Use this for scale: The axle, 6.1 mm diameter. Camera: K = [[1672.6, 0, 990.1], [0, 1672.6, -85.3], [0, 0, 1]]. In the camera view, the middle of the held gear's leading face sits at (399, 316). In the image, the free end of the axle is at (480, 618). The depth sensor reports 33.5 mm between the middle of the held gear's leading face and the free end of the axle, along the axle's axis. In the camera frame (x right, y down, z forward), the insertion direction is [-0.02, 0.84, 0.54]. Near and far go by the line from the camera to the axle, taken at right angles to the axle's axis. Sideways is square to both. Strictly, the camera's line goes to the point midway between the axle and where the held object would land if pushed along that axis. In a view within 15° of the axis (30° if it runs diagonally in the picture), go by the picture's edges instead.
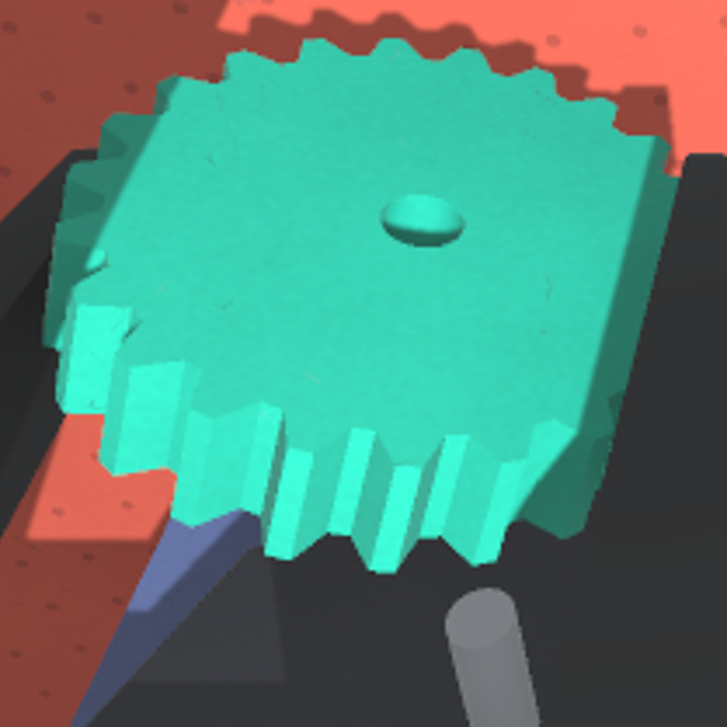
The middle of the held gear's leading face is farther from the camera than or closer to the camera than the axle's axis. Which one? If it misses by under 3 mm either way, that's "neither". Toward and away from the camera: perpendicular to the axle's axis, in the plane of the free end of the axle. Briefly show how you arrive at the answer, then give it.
Leading end at (399, 316), axle at (480, 618)
Gap along the axis ≈ 33.5 mm
Pushed straight on, it lands at (462, 577)
Its miss has a component of 45.2 px farther from the camera
Scale that way ≈ 9.05 px/mm
Offset = 45.2 / 9.05 = 5.0 mm
So: Farther

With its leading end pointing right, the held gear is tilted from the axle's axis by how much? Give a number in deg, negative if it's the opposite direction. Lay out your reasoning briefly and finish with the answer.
Leading end at (399, 316)
10 mm back along its center line: (422, 220)
If it were straight, that would be at (377, 224)
The difference has a component of 45.0 px right
At about 13.67 px/mm, that's 45.0 / 13.67 = 3.3 mm
Its back end leans asin(3.3 / 10) = 19° that way, so its leading end points left
So: -19

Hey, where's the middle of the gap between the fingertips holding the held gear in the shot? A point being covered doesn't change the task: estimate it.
(422, 187)

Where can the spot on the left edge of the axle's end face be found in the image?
(445, 630)

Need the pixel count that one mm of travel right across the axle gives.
12.0

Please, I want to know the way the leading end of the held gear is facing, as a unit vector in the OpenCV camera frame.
[-0.33, 0.85, 0.40]
